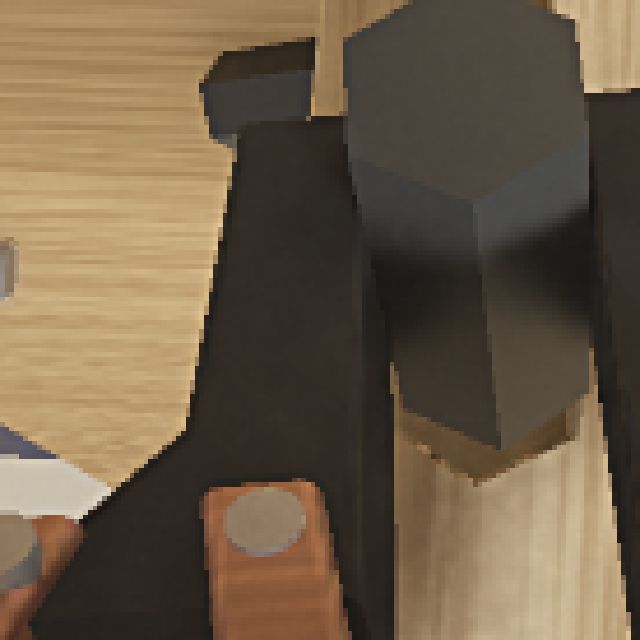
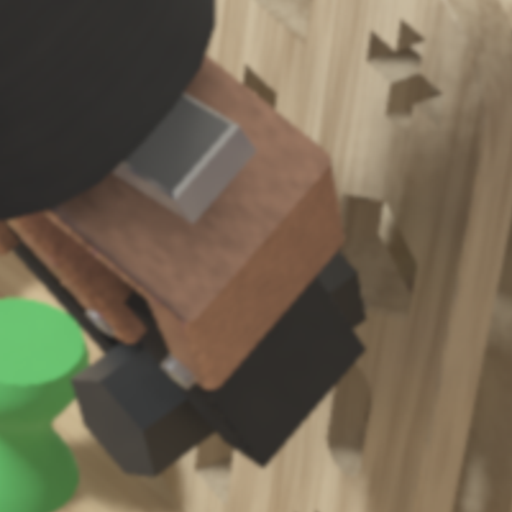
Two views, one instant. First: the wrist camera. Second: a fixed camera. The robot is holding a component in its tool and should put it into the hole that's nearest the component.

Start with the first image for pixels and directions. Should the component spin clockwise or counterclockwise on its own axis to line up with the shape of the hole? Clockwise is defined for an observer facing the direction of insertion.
Clockwise

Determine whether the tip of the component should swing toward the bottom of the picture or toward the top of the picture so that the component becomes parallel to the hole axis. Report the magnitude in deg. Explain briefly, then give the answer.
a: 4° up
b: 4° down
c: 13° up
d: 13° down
Tip at [493, 351]
30 mm back along its center line: [472, 165]
If it were straight, that would be at [524, 251]
The difference has a component of 88.9 px toward the top of the picture
At about 13.54 px/mm, that's 88.9 / 13.54 = 6.6 mm
Its tail end leans asin(6.6 / 30) = 13° that way, so its tip points toward the bottom of the picture
So: c

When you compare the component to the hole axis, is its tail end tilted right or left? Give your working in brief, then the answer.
Tip at [493, 351]
30 mm back along its center line: [472, 165]
If it were straight, that would be at [524, 251]
The difference has a component of 51.2 px left
At about 14.2 px/mm, that's 51.2 / 14.2 = 3.6 mm
Its tail end leans asin(3.6 / 30) = 7° that way, so its tip points right
So: Left

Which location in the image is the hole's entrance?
[482, 370]

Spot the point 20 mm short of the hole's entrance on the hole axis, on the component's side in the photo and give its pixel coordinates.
[499, 314]

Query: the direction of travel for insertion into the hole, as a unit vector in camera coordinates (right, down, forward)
[-0.09, 0.29, 0.95]

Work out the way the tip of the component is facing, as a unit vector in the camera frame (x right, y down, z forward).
[0.03, 0.50, 0.87]

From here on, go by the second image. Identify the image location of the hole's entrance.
[375, 256]

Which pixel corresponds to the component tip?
[324, 272]

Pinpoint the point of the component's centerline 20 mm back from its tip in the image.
[220, 349]

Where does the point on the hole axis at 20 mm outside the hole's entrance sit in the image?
[261, 300]

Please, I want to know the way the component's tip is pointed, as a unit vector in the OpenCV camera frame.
[0.75, -0.55, 0.37]

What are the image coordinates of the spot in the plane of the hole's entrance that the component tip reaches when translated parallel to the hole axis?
[373, 253]

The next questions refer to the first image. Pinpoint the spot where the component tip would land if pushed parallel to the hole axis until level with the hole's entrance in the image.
[486, 374]
